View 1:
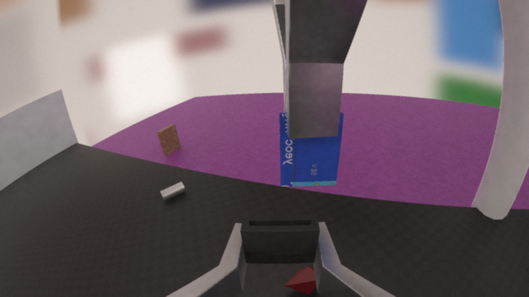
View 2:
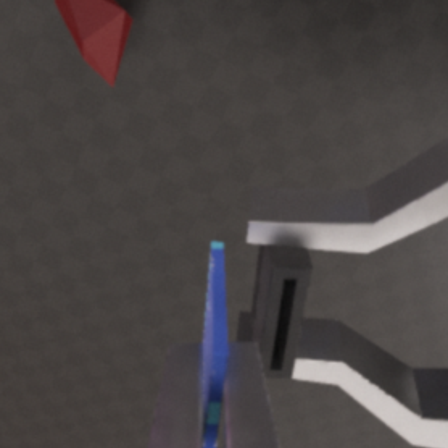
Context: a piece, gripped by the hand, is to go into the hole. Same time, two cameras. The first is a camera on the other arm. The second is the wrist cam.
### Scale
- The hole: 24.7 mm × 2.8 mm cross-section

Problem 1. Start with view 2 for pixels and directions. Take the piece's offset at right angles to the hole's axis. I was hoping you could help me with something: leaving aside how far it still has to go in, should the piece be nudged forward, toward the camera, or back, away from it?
back
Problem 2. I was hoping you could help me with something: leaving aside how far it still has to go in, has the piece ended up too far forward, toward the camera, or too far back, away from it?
forward
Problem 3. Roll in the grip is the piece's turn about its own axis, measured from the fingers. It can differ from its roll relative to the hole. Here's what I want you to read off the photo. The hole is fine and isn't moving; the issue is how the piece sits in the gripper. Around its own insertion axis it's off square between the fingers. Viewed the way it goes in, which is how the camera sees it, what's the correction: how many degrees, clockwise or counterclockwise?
4.8 degrees counterclockwise
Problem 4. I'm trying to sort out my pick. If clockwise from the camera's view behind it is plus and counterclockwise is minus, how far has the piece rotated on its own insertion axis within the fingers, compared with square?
4.8°
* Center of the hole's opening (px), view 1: (280, 223)
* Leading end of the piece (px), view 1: (308, 184)
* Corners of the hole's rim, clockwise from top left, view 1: (249, 220), (311, 219), (311, 224), (248, 225)
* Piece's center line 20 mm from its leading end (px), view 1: (310, 142)
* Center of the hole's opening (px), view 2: (282, 327)
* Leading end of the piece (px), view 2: (212, 295)
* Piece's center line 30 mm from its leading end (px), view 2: (213, 404)
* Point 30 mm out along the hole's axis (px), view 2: (298, 428)
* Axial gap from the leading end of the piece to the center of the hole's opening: 6.9 mm
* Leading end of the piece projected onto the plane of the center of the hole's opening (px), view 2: (212, 276)
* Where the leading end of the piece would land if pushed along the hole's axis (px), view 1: (307, 197)
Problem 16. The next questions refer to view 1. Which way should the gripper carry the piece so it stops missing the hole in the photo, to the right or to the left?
It should carry it to the left.
